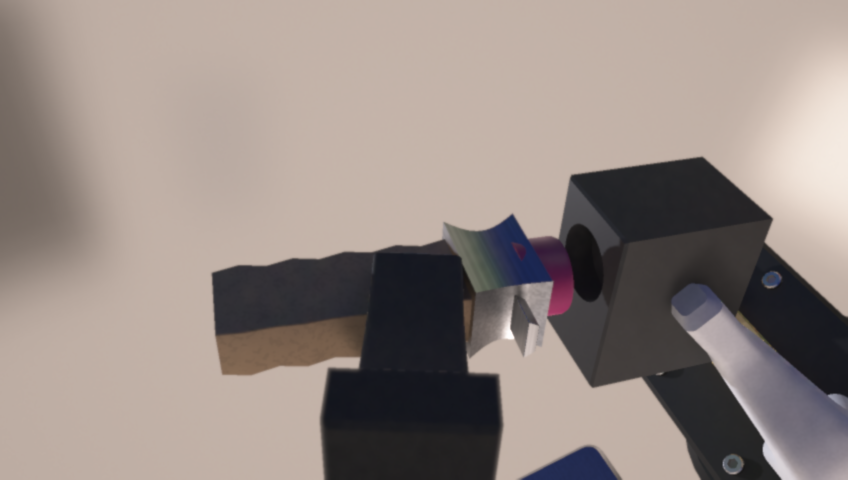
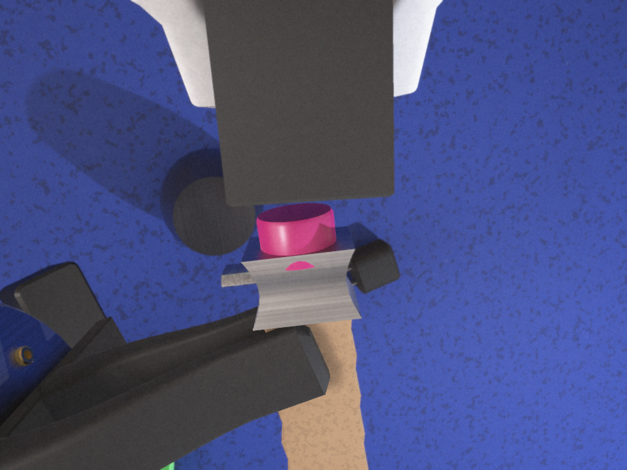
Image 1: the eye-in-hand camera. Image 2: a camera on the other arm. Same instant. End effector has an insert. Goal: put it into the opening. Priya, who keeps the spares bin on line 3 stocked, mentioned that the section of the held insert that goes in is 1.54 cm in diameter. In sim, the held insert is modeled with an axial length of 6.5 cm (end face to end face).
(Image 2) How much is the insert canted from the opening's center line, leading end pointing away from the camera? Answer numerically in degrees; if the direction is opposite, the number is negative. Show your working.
Leading end at [294, 212]
50 mm back along its center line: [322, 423]
If it were straight, that would be at [309, 422]
The difference has a component of 1.6 px toward the camera
At about 2.93 px/mm, that's 1.6 / 2.93 = 0.5 mm
Its tail end leans asin(0.5 / 50) = 1° that way, so its leading end points away from the camera
Final answer: 1
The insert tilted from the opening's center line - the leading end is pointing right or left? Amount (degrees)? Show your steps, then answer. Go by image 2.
Leading end at [294, 212]
50 mm back along its center line: [322, 423]
If it were straight, that would be at [309, 422]
The difference has a component of 12.3 px right
At about 4.36 px/mm, that's 12.3 / 4.36 = 2.8 mm
Its tail end leans asin(2.8 / 50) = 3° that way, so its leading end points left
Final answer: left, 3 degrees
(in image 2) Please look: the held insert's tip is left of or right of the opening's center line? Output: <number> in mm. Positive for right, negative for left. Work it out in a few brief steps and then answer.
Leading end at [294, 212], opening at [309, 173]
Gap along the axis ≈ 7.7 mm
Pushed straight in, it lands at [291, 173]
Its miss has a component of 18.4 px left
Scale that way ≈ 5.21 px/mm
Offset = 18.4 / 5.21 = 3.5 mm
Final answer: -3.5
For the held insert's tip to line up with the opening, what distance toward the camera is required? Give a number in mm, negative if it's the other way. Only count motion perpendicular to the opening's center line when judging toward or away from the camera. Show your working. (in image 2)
Image 2: leading end at [294, 212], opening at [309, 173]
Image 1: leading end at [557, 274], opening at [583, 263]
Let g be the gap along the axis, d the offset away from image 2's camera, and s the offset to the right in image 2
s ≈ -3.5 mm
In image 2 it looks 7.3 mm out along the axis: 0.99 g - 0.16 d = 7.3
In image 1 it looks 1.3 mm across the axis (down is positive): -0.73 d - 0.69 s = 1.3
Solving: g = 7.6 mm, d = 1.5 mm
Final answer: 1.5
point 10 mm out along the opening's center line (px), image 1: [538, 270]
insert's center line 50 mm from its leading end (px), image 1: [300, 310]
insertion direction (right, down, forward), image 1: [0.95, -0.15, 0.27]
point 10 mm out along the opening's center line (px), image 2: [313, 224]
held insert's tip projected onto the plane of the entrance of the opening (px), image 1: [592, 268]
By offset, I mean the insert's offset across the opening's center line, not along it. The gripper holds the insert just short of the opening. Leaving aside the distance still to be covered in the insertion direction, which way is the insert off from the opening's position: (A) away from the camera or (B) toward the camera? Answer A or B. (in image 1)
B
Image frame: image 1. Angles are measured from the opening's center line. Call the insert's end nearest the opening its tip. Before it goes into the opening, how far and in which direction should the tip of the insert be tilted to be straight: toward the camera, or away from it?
3° away from the camera
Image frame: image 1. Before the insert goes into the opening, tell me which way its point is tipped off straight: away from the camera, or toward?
Toward
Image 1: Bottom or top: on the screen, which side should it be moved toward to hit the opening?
top
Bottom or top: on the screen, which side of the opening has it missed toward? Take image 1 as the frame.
bottom
